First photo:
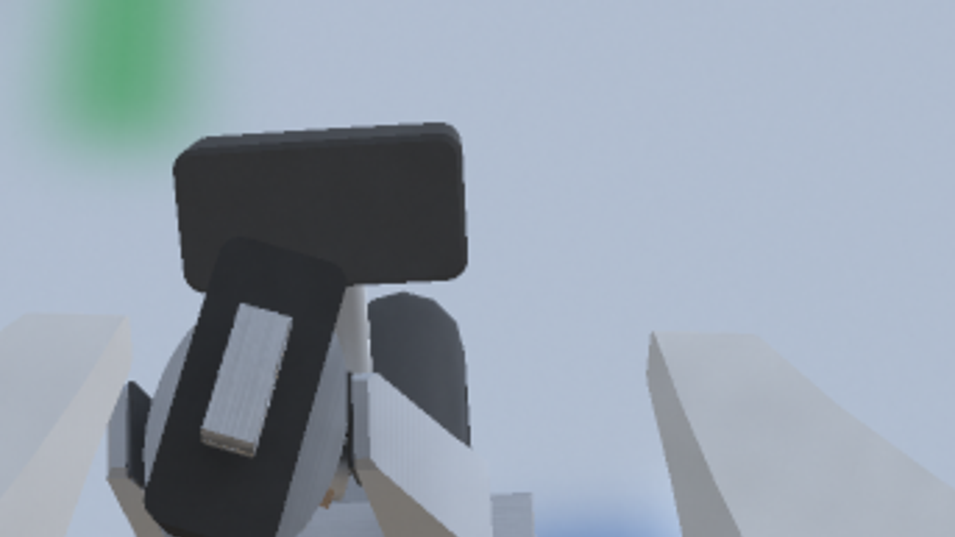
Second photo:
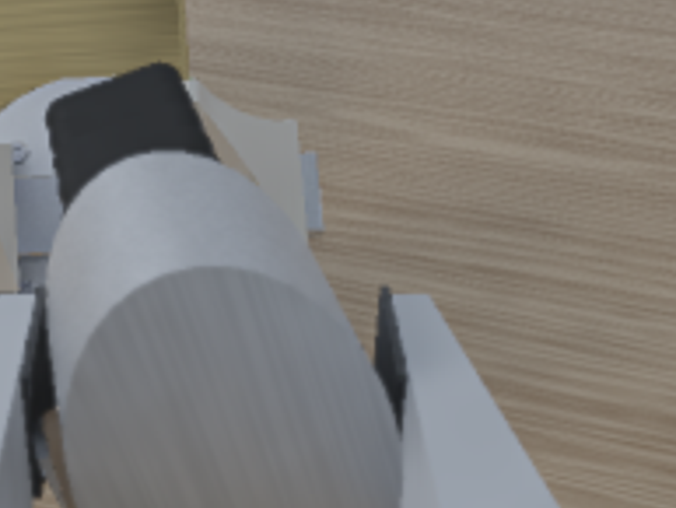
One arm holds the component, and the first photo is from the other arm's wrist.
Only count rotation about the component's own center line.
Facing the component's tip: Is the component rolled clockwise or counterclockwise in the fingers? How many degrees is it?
Clockwise, 17 degrees

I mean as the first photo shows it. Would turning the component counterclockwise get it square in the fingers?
Yes

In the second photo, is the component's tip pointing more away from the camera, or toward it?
Away

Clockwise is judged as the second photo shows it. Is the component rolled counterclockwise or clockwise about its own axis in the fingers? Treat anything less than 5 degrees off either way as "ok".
Counterclockwise

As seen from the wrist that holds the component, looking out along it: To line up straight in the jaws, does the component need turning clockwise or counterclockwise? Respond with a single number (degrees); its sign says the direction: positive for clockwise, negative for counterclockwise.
17
